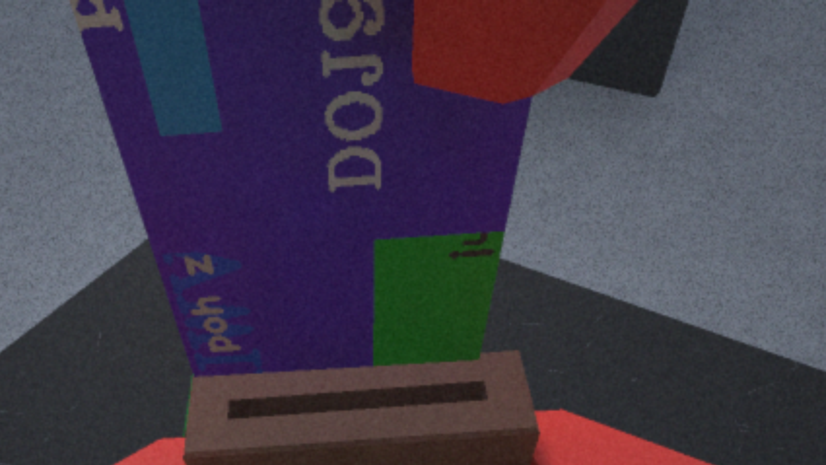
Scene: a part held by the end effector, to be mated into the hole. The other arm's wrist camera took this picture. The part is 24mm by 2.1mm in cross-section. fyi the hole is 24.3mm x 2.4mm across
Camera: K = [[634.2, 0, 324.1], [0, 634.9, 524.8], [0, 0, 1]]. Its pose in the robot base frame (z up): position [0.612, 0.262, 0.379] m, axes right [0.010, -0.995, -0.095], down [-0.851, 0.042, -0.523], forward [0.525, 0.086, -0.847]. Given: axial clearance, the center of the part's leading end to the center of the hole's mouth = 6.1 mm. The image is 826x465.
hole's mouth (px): [355, 400]
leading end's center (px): [335, 361]
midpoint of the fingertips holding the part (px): [323, 52]
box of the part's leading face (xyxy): [194, 343, 478, 378]
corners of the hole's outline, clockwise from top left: [228, 400], [484, 380], [488, 399], [227, 419]
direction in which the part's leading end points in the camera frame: [0.06, 0.51, 0.86]
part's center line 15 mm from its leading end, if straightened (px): [318, 190]
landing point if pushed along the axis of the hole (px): [339, 409]

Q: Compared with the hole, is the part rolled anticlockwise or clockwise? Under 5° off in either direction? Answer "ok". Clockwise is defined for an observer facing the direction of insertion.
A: ok

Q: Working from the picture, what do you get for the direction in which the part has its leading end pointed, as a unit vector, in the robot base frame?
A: [0.01, 0.04, -1.00]

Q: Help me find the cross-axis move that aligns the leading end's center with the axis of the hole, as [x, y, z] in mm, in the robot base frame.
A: [1.1, -1.5, 0.0]

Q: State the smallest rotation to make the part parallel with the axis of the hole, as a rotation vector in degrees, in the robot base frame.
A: [-1, 1, 0]

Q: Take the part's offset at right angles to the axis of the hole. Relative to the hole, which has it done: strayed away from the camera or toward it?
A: toward

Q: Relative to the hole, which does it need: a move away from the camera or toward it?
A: away

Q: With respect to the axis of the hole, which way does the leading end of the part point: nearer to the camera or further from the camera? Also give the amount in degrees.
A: further, 1°

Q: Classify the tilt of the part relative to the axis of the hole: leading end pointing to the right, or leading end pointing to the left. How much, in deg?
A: left, 1°

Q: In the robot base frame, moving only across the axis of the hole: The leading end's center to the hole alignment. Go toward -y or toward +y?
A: -y
